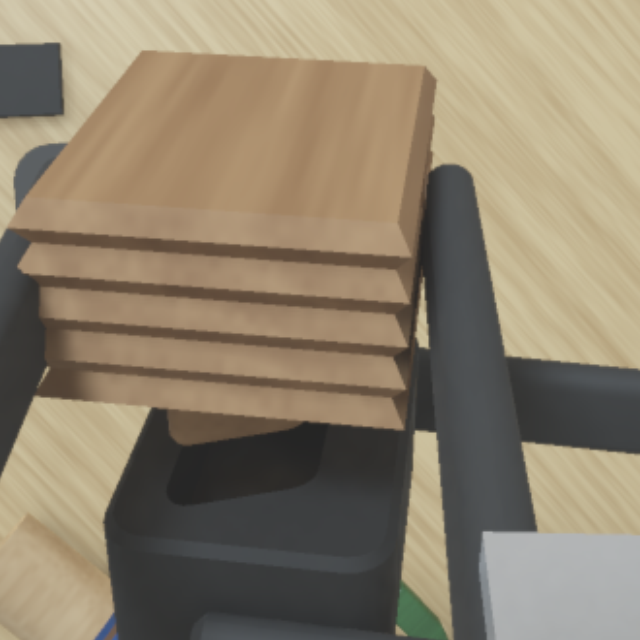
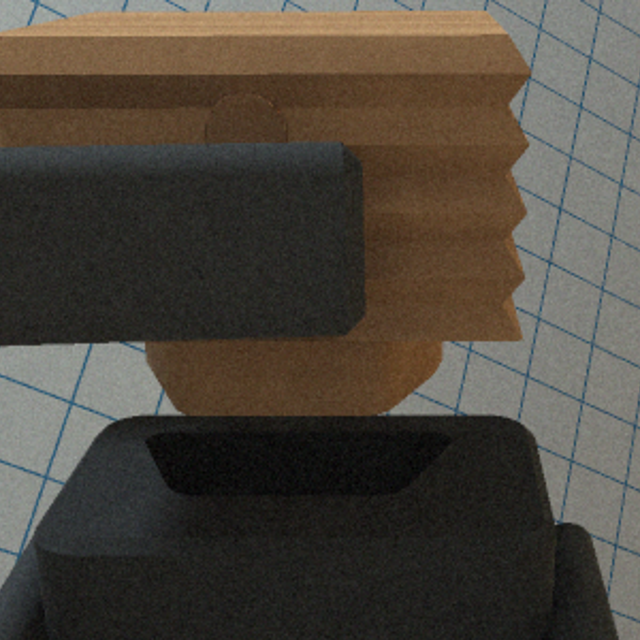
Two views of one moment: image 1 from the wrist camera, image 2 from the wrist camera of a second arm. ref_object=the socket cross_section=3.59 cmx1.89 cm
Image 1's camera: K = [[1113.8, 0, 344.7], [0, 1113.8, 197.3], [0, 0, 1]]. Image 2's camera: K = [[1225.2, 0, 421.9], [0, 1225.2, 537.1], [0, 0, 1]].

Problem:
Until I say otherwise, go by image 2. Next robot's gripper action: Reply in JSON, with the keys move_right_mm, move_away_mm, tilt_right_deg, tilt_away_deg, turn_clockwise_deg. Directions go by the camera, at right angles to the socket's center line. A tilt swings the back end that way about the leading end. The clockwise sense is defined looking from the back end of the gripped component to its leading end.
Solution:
{"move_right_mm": 0.0, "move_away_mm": -0.1, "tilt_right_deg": 0, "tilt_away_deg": 0, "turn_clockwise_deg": 0}
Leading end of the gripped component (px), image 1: (258, 371)
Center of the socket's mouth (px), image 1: (261, 419)
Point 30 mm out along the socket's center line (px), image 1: (255, 233)
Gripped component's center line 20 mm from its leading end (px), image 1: (254, 245)
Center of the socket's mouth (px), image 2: (293, 461)
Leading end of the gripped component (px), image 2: (289, 390)
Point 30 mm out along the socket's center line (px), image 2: (279, 187)
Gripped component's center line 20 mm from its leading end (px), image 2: (279, 204)
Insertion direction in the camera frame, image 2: [0.00, 0.90, 0.44]
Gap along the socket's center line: 8.4 mm
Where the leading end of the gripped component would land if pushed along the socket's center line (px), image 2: (293, 461)
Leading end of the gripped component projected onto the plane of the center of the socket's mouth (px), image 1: (260, 419)
